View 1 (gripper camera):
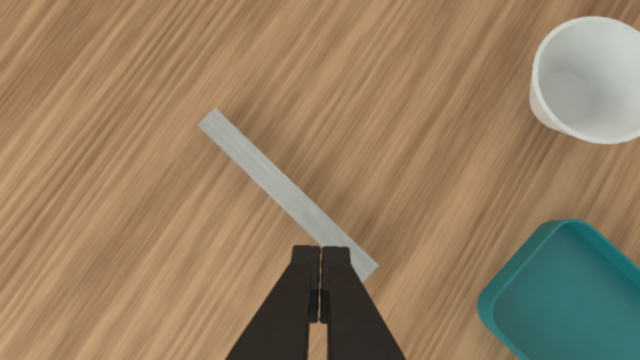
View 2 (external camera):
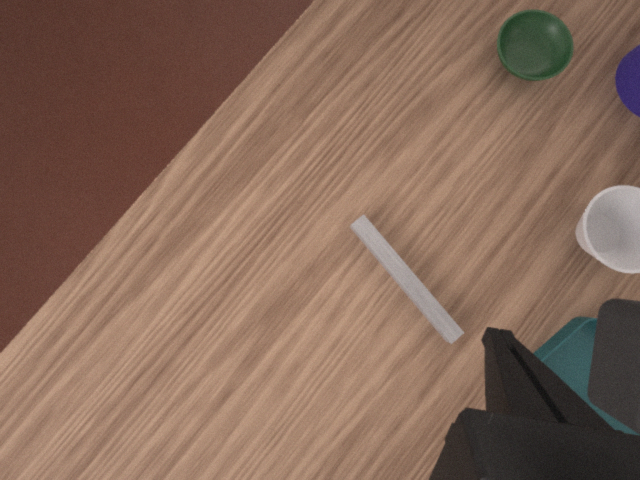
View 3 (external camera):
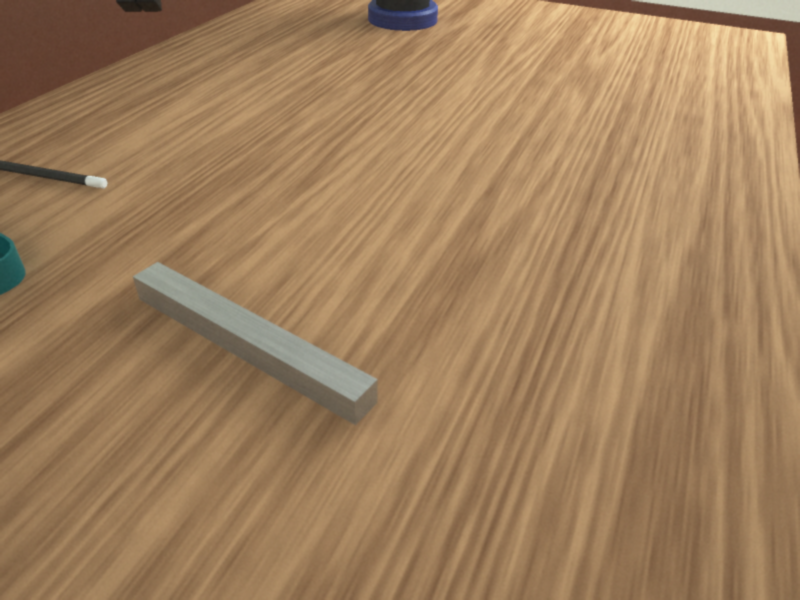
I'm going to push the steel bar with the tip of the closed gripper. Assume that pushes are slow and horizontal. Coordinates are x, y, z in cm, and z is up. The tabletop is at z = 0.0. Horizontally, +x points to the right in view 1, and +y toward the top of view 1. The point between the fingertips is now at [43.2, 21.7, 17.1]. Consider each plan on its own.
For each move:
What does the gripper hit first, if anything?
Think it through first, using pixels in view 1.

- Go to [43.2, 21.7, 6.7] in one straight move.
Path of the gripper's tip: [320, 262] to [321, 247]
Height above the table: 17.1 cm to 6.7 cm
Nothing is in the way.
Answer: Nothing

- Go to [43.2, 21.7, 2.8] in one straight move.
Path of the gripper's tip: [320, 262] to [321, 245]
Height above the table: 17.1 cm to 2.8 cm
Nothing is in the way.
Answer: Nothing
